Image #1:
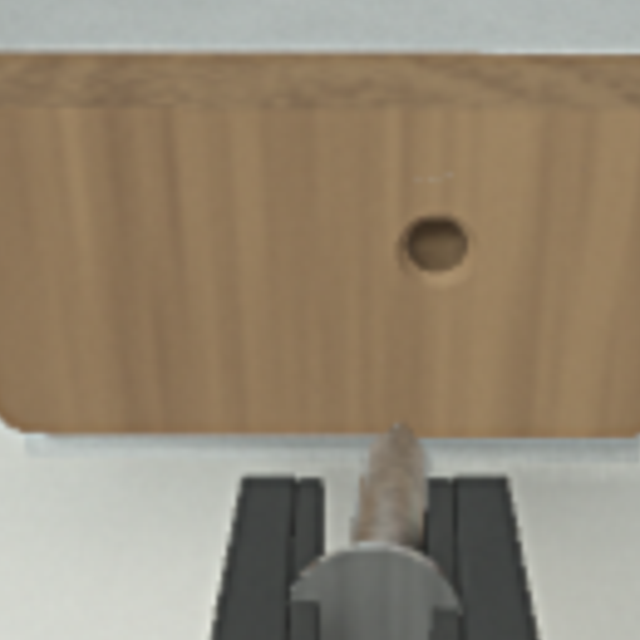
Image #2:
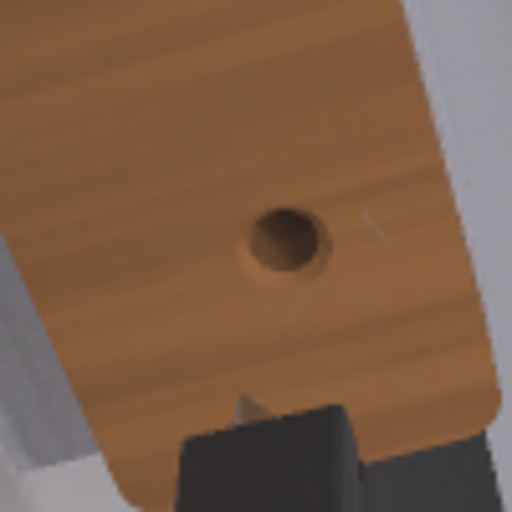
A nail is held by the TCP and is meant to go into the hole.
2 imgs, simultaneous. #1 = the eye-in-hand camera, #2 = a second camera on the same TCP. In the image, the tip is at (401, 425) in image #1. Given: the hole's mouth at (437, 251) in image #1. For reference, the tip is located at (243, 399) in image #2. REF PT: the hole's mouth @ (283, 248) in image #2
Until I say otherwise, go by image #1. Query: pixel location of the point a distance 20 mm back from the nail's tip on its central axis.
(389, 518)

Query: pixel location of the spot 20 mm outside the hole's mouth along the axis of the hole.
(441, 355)

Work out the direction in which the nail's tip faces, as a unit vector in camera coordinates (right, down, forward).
[0.07, -0.49, 0.87]

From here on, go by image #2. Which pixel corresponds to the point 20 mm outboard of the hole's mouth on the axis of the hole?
(291, 375)

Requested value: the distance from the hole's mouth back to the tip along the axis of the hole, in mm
27.1

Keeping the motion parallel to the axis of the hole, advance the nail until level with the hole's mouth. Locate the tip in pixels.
(237, 222)

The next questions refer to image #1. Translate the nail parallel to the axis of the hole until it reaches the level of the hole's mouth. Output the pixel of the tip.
(401, 278)

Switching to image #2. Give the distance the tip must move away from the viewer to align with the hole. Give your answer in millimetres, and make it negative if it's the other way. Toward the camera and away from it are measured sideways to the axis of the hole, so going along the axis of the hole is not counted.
2.8

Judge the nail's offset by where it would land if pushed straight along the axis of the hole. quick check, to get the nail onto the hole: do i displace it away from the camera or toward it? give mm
away from the camera, 2.8 mm

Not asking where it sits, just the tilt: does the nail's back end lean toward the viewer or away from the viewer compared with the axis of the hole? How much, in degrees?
Unclear from this view: somewhere between 18° toward and 16° away. A closer look or another angle would help.

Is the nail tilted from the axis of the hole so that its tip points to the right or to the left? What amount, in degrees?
Can't tell exactly from this view: probably between 21° left and 13° right. I'd look again from closer, or from another side.
